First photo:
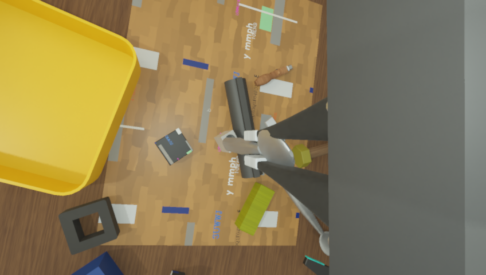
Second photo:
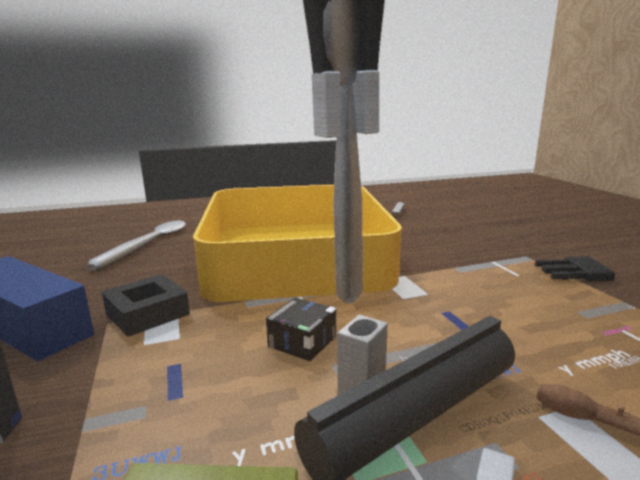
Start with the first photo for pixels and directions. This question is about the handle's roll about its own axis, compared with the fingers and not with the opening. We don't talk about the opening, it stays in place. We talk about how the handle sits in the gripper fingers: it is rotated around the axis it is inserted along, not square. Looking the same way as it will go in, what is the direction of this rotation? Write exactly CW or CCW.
CCW
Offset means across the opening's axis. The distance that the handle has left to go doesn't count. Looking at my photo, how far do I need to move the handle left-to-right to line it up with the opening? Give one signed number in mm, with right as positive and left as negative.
+7.8 mm
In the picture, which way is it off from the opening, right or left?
left
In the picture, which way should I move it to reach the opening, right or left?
right
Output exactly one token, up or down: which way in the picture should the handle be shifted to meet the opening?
up
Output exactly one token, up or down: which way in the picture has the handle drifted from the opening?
down
